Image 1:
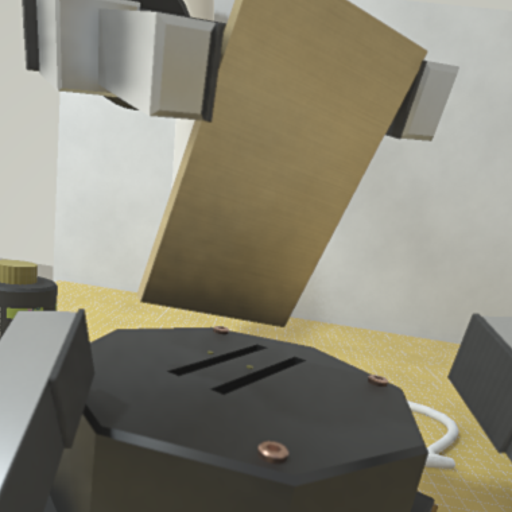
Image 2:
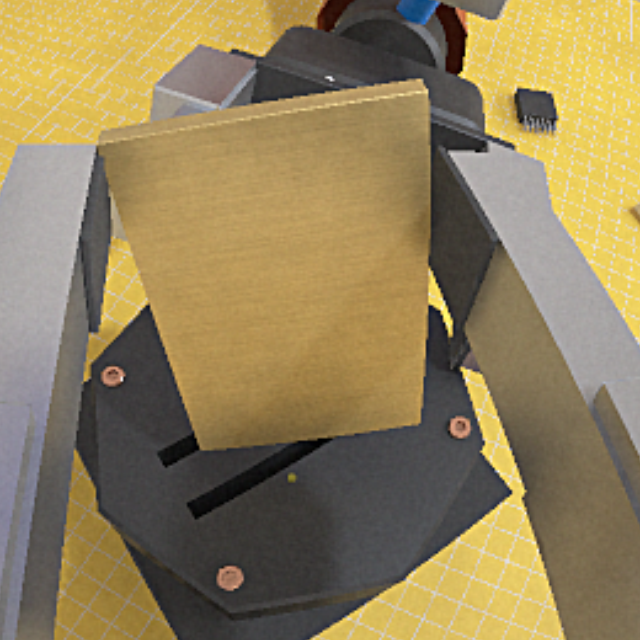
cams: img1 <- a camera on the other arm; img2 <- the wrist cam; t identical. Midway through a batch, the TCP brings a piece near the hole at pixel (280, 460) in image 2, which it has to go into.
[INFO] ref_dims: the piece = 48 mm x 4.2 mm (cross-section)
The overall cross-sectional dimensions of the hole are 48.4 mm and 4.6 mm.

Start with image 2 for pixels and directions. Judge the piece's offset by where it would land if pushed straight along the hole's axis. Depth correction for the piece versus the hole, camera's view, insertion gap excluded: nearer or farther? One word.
nearer

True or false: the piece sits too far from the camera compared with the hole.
True

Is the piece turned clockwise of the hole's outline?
Yes.

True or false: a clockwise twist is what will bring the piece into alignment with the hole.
False

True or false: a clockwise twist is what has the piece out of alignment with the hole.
True

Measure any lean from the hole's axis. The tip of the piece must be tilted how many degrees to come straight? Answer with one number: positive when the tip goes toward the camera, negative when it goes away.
-13°

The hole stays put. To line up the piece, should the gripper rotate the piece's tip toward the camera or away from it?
Rotate the tip 13° away from the camera.

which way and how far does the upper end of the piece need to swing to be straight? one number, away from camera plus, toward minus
-13°

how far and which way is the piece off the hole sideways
5 mm right

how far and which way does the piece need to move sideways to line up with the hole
5 mm left

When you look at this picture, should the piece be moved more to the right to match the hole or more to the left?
left

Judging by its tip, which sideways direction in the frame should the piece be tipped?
Left
